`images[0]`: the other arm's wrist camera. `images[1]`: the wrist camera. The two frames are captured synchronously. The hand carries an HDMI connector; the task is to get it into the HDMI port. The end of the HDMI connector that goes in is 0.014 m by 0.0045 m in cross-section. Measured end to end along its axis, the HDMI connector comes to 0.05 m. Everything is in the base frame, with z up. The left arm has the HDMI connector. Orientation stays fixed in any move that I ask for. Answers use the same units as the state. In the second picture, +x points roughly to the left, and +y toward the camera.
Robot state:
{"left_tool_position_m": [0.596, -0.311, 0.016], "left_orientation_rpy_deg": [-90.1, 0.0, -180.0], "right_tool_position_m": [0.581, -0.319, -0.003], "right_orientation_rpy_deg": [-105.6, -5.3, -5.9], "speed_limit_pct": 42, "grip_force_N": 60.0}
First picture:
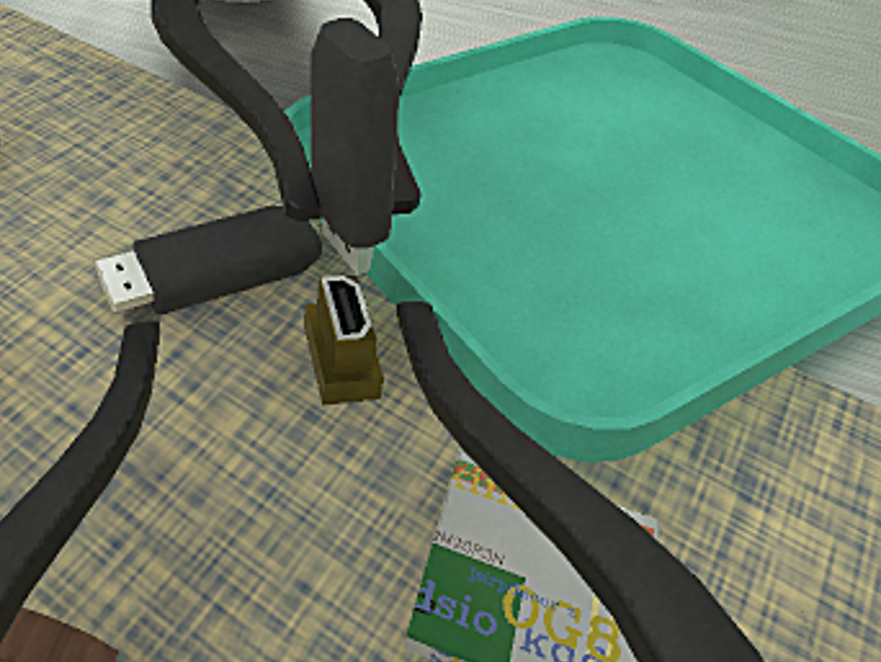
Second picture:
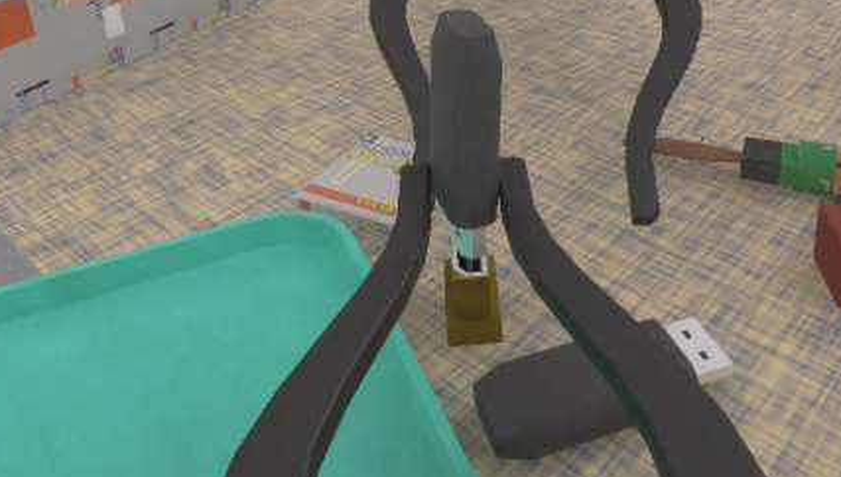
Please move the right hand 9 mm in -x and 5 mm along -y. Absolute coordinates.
[0.572, -0.324, -0.003]
